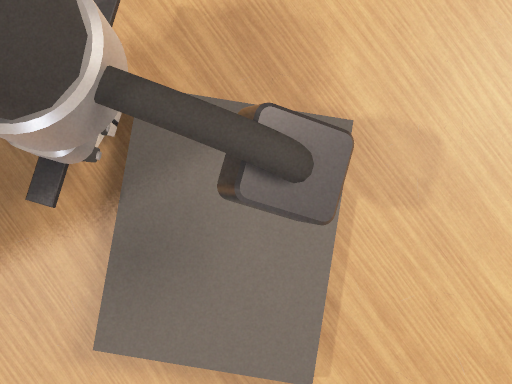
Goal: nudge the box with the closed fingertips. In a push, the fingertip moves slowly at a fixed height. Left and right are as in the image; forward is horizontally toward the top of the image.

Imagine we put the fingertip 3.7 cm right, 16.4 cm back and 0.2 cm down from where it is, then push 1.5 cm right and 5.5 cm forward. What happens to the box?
It slides along with almost no turn.
